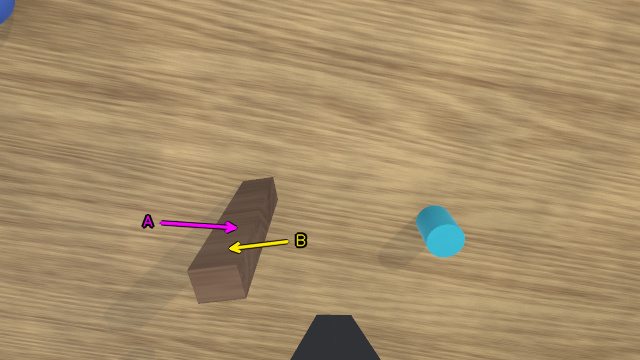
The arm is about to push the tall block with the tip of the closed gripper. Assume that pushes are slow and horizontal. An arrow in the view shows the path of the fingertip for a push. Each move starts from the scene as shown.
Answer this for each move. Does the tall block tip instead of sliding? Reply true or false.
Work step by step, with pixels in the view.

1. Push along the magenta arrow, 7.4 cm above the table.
Center of mass: [244, 225]
Path: [162, 222] to [234, 227]
The push is 7.4 cm up, and the edge of the base is 1.5 cm past the center of mass.
Tipping takes table friction over about 0.2, and most tables have more.
Answer: true

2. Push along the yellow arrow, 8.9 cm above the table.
Center of mass: [244, 225]
Path: [286, 241] to [230, 248]
The push is 8.9 cm up, and the edge of the base is 1.3 cm past the center of mass.
Tipping takes table friction over about 0.1, and most tables have more.
Answer: true
